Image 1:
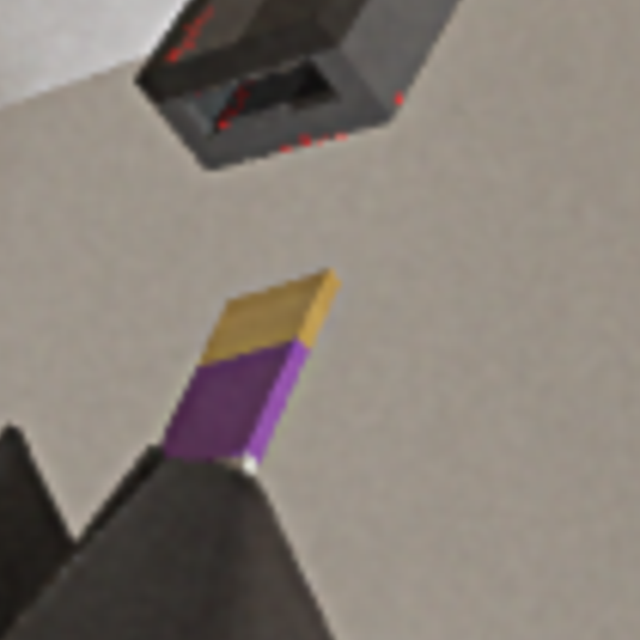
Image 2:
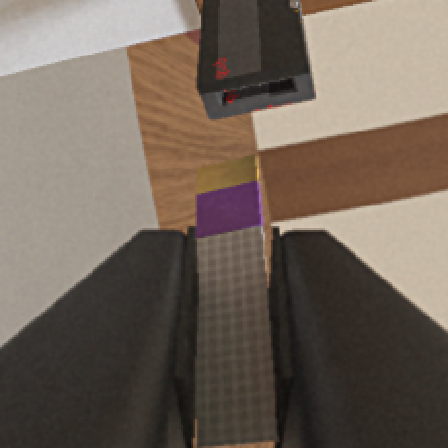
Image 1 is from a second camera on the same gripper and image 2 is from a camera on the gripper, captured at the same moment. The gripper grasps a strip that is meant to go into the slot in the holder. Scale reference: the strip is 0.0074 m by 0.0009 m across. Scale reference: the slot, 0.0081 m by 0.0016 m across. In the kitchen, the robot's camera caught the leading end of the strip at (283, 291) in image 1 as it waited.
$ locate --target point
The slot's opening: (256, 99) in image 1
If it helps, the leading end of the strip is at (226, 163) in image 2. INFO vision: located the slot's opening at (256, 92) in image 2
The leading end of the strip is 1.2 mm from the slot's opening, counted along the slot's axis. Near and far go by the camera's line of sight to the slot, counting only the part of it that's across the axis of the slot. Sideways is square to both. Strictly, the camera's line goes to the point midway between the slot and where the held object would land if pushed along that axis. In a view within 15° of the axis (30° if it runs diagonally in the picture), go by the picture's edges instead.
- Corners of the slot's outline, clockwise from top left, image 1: (186, 104), (310, 65), (332, 94), (207, 130)
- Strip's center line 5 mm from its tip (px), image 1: (242, 377)
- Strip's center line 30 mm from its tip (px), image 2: (235, 414)
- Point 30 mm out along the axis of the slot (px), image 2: (267, 366)
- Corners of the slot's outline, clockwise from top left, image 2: (218, 94), (292, 79), (295, 90), (222, 104)
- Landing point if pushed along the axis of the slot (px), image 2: (226, 155)
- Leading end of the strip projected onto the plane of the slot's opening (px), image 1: (294, 271)
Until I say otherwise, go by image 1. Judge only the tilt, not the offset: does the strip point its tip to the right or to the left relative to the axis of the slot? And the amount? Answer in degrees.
Left, 1 deg
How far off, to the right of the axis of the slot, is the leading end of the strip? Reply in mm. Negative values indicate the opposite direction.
5.2
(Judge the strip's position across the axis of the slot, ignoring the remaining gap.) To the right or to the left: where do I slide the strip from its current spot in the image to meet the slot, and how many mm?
To the left, 5.2 mm
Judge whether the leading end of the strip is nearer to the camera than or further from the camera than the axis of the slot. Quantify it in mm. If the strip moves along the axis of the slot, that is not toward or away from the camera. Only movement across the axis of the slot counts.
Further, 9.6 mm
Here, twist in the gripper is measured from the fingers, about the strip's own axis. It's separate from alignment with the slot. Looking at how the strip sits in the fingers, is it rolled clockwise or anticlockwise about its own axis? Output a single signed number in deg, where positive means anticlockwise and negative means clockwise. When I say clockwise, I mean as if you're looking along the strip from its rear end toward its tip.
18
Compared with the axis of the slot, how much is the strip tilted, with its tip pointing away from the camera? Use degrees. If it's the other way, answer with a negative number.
2
